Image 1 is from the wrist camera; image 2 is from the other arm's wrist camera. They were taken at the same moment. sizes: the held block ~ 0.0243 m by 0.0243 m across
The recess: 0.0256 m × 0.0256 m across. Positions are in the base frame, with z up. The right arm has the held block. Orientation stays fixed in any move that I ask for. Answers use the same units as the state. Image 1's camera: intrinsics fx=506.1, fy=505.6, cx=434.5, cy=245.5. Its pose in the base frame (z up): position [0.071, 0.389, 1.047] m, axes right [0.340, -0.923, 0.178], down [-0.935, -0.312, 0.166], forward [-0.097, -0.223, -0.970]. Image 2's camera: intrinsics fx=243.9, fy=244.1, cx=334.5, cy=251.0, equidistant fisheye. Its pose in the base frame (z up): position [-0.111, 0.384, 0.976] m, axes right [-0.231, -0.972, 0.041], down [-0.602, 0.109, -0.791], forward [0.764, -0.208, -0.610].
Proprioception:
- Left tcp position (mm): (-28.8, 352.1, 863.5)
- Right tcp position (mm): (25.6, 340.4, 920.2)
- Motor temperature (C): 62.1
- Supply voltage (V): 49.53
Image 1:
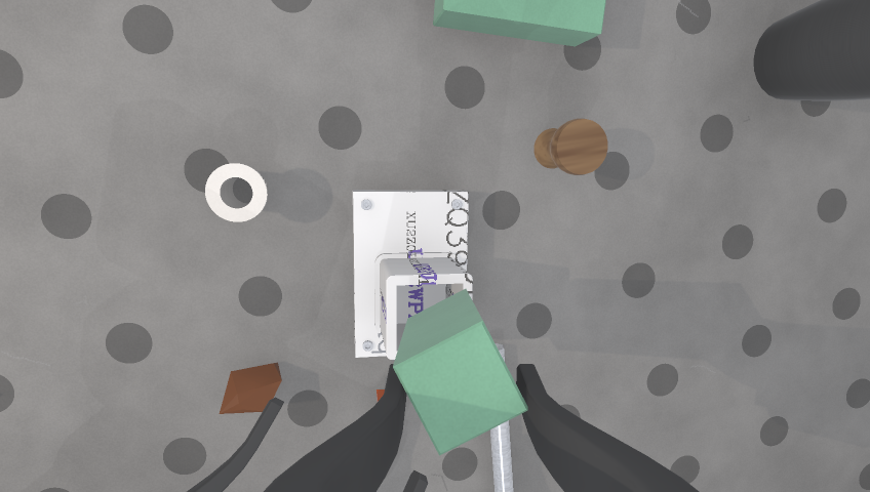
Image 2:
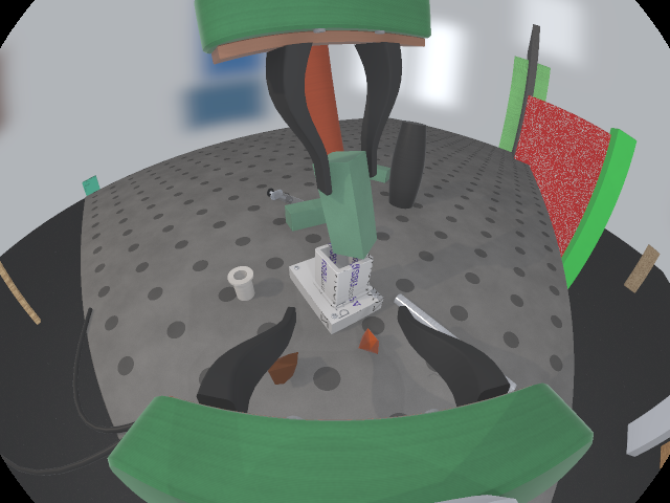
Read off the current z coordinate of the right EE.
920.2 mm

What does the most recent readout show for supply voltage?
49.53 V

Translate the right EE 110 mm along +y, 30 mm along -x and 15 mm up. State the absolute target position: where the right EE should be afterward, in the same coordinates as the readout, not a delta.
(-4.4, 450.4, 935.2)
